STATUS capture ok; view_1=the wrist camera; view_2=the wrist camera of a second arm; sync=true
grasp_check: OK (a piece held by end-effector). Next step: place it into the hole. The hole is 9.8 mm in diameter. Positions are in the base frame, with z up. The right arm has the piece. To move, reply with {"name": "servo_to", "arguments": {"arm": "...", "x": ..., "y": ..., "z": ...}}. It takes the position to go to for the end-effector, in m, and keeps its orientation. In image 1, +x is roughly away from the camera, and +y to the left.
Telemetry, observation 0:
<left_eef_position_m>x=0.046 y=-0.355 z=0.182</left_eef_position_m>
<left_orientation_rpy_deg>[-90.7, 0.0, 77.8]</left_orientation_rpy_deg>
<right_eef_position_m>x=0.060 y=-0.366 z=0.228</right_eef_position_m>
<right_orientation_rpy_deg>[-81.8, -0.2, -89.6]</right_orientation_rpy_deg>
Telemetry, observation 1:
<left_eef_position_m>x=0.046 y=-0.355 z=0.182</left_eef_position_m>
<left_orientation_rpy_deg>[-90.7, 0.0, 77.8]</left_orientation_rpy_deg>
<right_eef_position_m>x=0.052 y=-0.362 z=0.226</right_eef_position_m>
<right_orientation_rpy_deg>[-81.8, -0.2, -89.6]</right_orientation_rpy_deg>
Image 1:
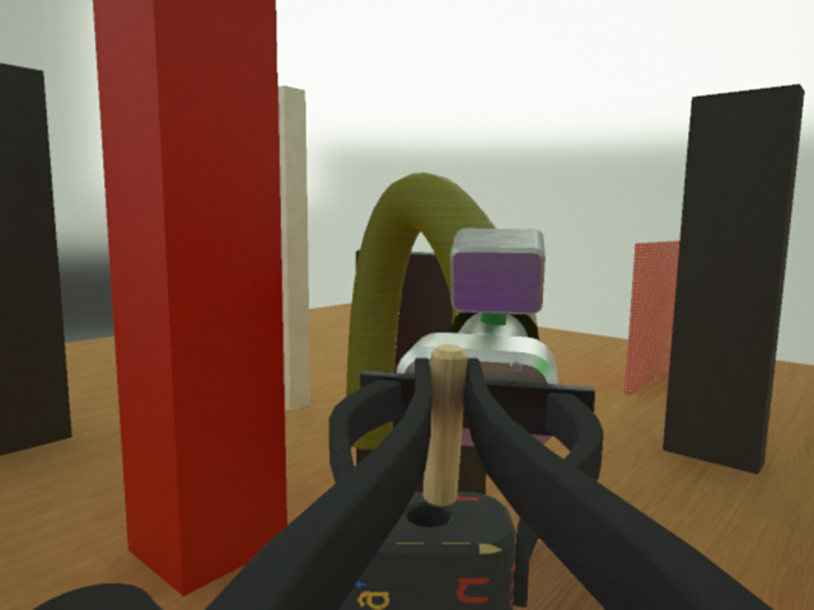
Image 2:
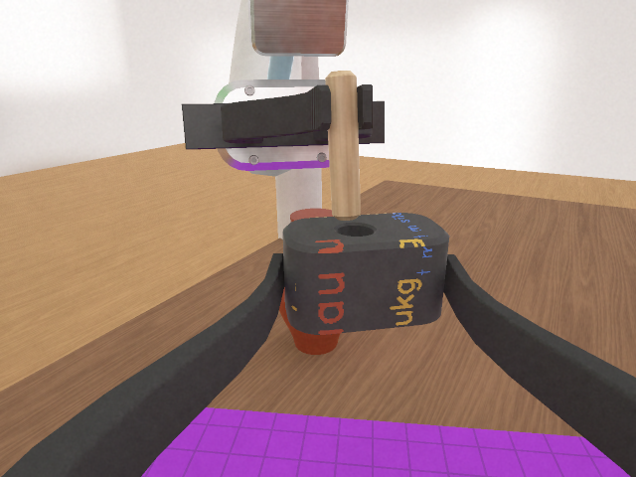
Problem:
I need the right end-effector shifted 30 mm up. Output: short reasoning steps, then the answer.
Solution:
Now at x=0.052 y=-0.362 z=0.226
Move by x=0.000 y=0.000 z=0.030
x: 0.052 + 0.000 = 0.052
y: -0.362 + 0.000 = -0.362
z: 0.226 + 0.030 = 0.256
So: {"name": "servo_to", "arguments": {"arm": "right", "x": 0.052, "y": -0.362, "z": 0.256}}
